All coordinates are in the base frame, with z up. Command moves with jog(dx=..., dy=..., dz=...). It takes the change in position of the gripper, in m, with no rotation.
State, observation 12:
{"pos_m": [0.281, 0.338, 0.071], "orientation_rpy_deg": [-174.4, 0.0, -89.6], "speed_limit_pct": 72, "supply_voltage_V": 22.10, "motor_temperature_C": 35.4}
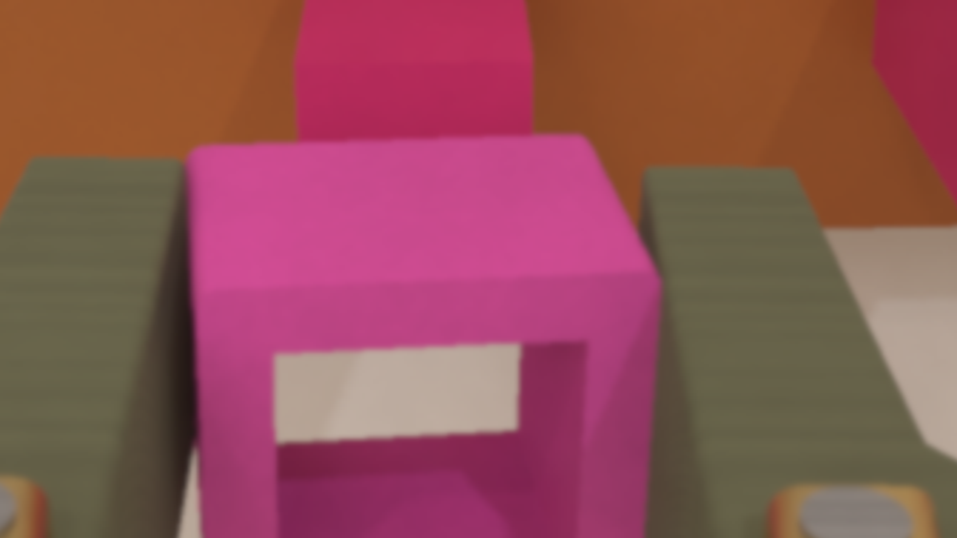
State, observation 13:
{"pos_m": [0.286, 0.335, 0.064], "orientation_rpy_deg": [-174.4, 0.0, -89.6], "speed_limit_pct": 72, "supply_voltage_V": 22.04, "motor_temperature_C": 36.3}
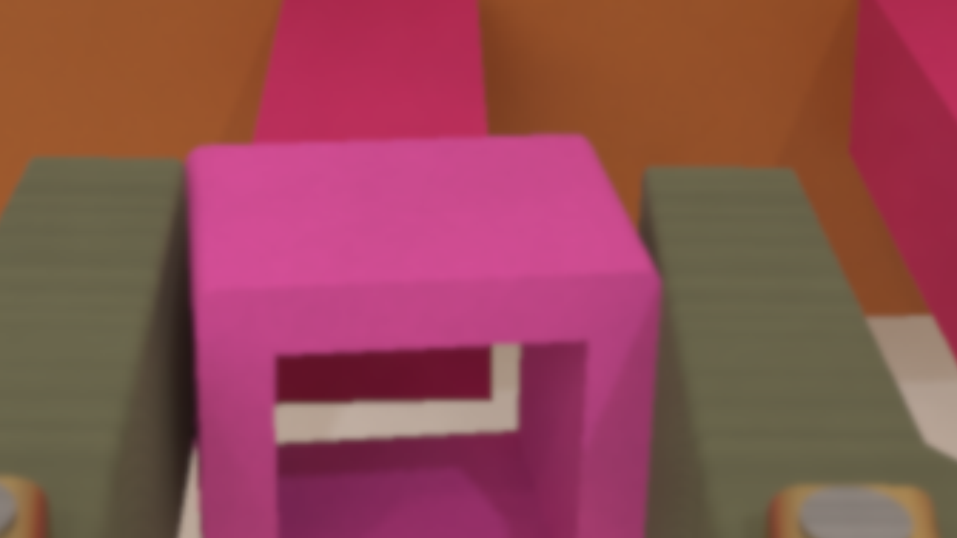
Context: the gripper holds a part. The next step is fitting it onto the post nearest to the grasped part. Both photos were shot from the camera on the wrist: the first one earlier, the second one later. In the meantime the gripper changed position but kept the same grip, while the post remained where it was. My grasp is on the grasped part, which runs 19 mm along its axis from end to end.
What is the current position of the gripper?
[0.286, 0.335, 0.064]

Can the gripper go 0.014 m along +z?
jog(dx=0.000, dy=0.000, dz=0.014)
